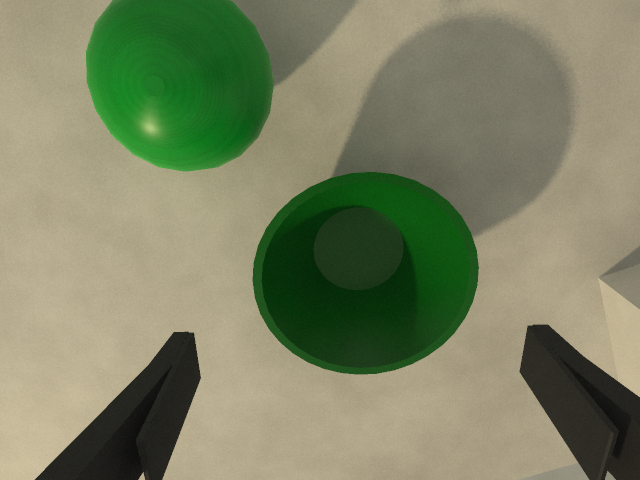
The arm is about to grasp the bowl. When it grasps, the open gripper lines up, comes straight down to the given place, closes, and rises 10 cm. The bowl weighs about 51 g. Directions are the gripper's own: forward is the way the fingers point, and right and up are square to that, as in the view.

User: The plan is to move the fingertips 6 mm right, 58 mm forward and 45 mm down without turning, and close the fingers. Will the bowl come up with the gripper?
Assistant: No.

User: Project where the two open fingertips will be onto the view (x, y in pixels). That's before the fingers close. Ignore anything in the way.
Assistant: (254, 358) and (466, 354)

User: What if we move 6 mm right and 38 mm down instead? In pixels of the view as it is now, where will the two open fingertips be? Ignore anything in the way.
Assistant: (230, 450) and (524, 444)
